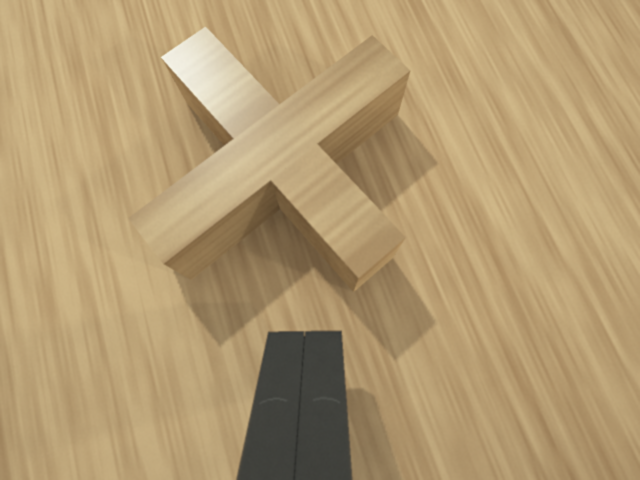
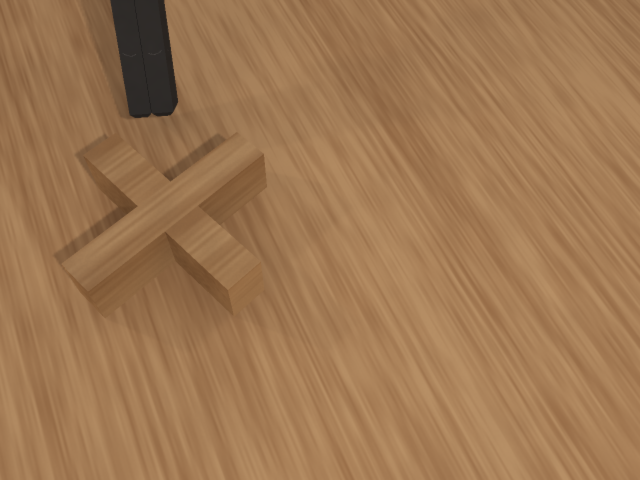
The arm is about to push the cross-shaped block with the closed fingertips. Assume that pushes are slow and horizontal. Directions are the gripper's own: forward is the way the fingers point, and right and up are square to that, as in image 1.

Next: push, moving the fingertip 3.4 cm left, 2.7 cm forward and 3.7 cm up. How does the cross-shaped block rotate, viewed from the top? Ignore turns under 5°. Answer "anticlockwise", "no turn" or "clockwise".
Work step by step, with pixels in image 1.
The push goes from (306, 361) to (193, 204).
In image 1, it goes mostly up.
The center of mass is at (279, 160).
The push's line passes left of the center of mass.
Pushing up, left of the center of mass, turns it clockwise.
Answer: clockwise

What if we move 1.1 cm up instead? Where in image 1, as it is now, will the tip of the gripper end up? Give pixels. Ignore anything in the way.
(305, 325)

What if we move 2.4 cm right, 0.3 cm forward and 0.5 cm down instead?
(393, 368)
